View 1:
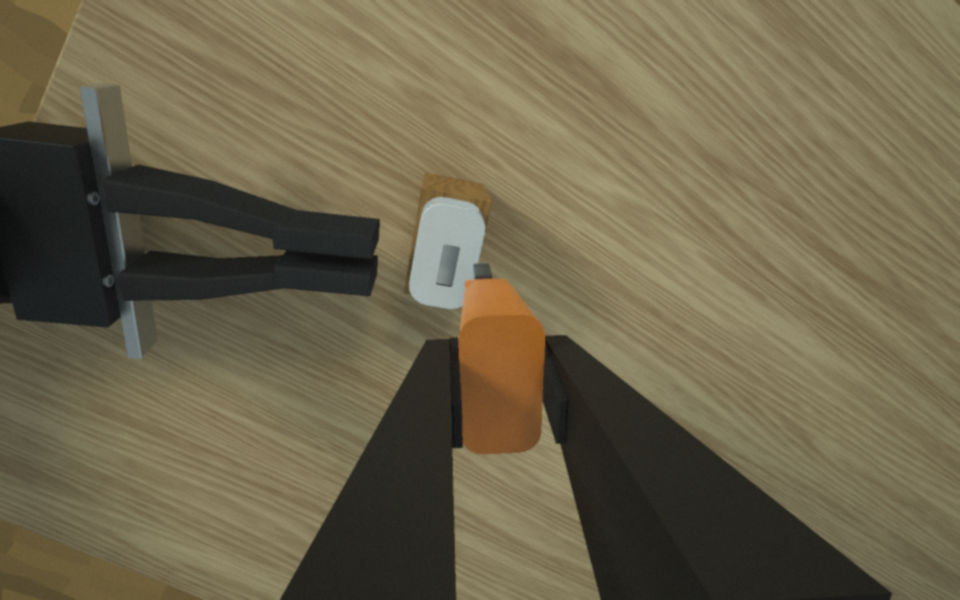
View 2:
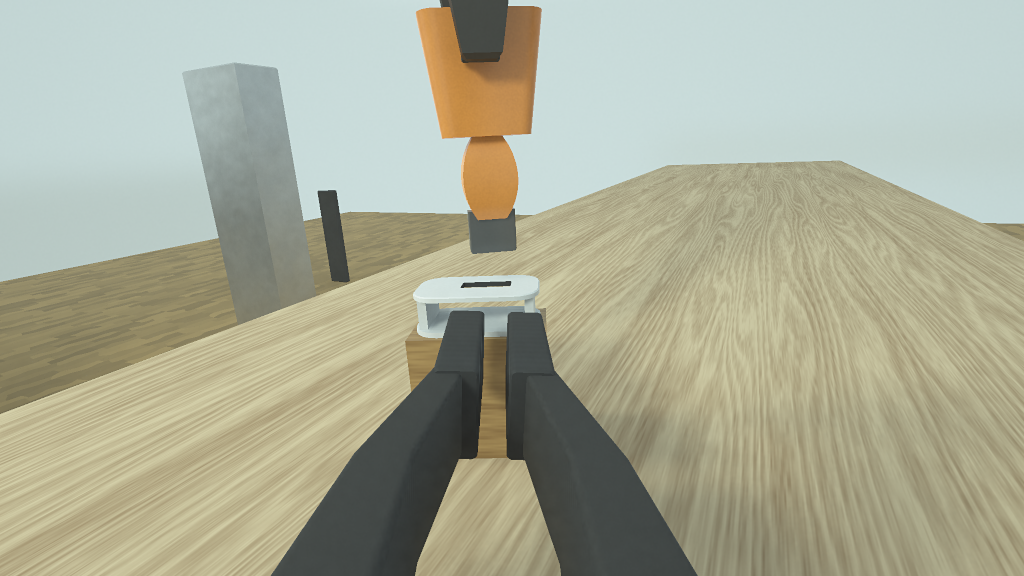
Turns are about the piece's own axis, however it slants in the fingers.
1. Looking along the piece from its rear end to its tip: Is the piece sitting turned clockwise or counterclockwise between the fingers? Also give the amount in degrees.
0 deg
